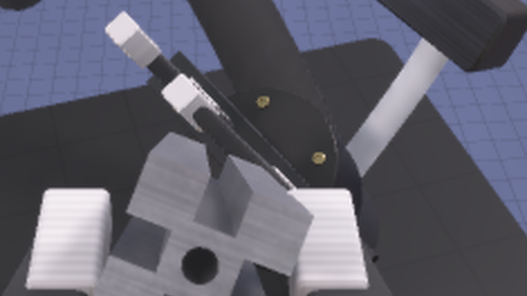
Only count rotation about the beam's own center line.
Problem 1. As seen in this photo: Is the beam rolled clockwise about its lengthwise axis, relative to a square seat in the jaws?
yes
